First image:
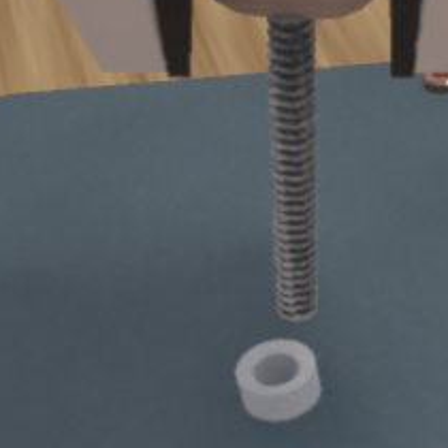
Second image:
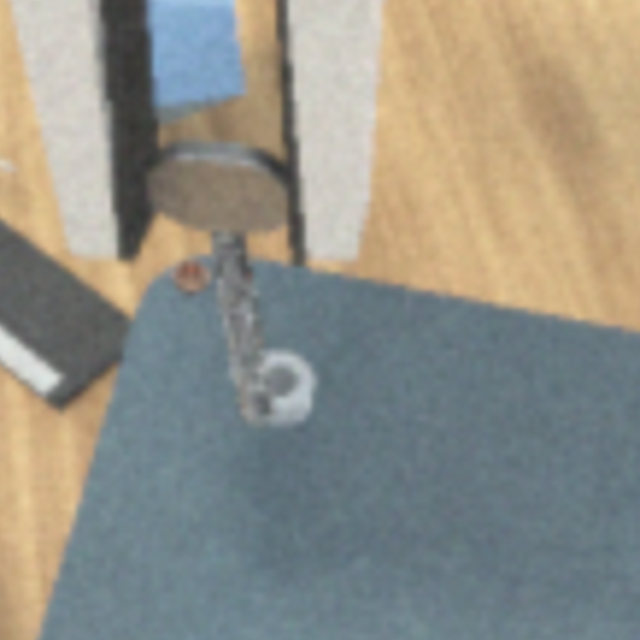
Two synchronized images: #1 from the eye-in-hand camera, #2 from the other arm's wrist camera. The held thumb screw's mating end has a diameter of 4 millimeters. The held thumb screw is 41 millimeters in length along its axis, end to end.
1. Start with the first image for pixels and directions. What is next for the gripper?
Tilt the held thumb screw's top 8 degrees left, pivoting on its tip. Move the held thumb screw 3.1 mm left and 5.6 mm closer to the camera. Then slide it straight in.
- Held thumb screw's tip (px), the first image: [296, 310]
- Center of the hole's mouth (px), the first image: [275, 367]
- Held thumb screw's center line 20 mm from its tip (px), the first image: [293, 126]
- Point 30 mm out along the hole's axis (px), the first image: [207, 82]
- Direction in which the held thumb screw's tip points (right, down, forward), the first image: [0.00, 0.64, 0.76]
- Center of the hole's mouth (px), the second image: [280, 379]
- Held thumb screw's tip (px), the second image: [257, 412]
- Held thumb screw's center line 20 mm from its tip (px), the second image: [237, 293]
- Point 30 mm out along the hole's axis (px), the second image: [294, 198]
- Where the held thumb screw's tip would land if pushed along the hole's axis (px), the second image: [256, 420]
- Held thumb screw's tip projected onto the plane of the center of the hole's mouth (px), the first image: [299, 321]

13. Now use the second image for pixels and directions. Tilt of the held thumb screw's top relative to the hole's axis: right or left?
Left

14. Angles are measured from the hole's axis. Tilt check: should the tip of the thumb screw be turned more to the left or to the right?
left
